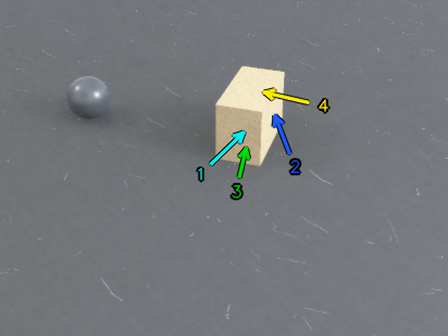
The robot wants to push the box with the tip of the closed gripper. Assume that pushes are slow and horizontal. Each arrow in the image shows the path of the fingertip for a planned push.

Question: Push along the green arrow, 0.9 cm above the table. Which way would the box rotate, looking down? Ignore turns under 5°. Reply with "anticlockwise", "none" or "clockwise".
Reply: none
